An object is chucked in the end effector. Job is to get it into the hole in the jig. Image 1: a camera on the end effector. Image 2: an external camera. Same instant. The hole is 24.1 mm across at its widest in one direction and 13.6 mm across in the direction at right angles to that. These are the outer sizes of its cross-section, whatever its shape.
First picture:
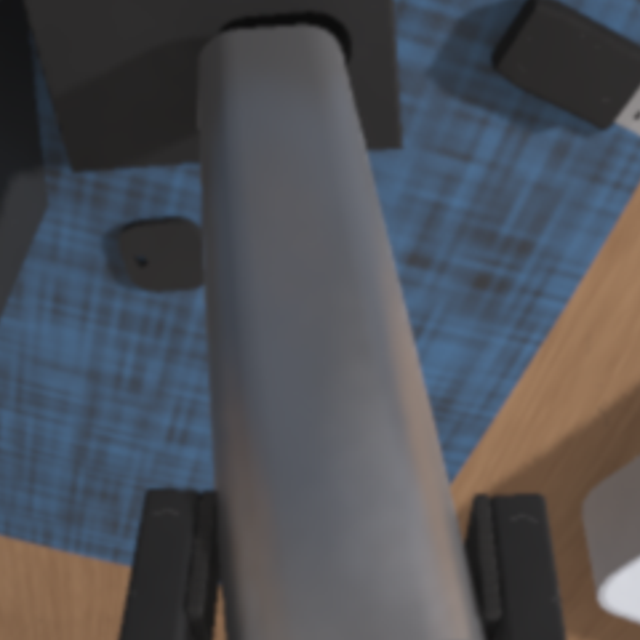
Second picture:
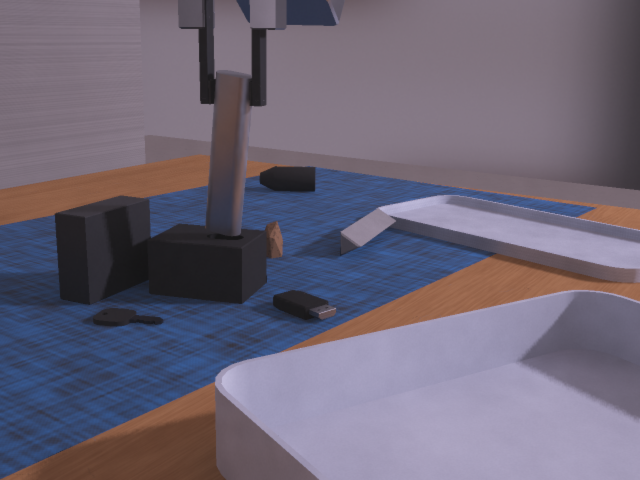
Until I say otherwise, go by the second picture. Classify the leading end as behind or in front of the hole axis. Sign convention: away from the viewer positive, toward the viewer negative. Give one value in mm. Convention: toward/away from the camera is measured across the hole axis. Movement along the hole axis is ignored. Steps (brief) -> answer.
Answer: The second picture: leading end at [222, 230], hole at [225, 236]
The first picture: leading end at [270, 62], hole at [281, 50]
Let g be the gap along the axis, d the offset away from the second picture's camera, and s the offset to the right in the second picture
s ≈ -1.5 mm
In the second picture it looks 4.3 mm out along the axis: 0.97 g + 0.25 d = 4.3
In the first picture it looks 2.3 mm out along the axis: 0.45 g - 0.71 d - 0.54 s = 2.3
Solving: g = 4.3 mm, d = 0.6 mm
Final answer: 0.6
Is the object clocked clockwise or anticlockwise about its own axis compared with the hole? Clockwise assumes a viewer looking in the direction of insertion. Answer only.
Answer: Clockwise
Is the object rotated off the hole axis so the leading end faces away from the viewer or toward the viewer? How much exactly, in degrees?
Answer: 9° away
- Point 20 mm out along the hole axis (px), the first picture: [272, 109]
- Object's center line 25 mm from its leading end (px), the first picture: [282, 156]
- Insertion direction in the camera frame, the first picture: [0.01, -0.60, 0.80]
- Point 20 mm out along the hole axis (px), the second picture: [224, 206]
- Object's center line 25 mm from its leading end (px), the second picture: [225, 193]
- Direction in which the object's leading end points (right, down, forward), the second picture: [-0.12, 0.92, 0.38]
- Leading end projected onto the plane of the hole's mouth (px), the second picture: [222, 236]
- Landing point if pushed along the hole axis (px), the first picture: [272, 50]
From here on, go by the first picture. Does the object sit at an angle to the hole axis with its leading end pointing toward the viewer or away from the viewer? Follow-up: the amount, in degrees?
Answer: 4° toward
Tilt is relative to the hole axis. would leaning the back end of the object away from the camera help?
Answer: no
